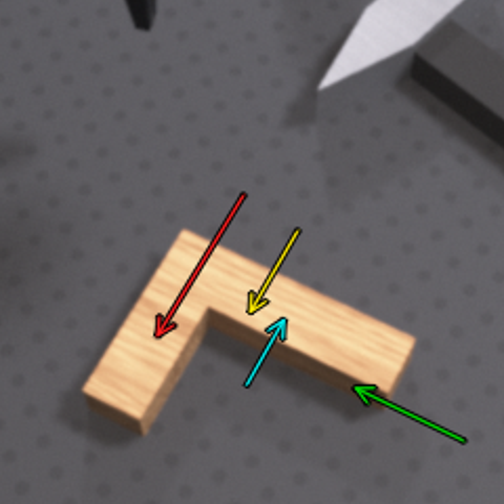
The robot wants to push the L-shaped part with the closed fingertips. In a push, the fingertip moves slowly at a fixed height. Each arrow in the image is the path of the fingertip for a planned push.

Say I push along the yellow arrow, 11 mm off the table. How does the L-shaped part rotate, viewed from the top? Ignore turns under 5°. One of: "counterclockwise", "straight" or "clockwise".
straight
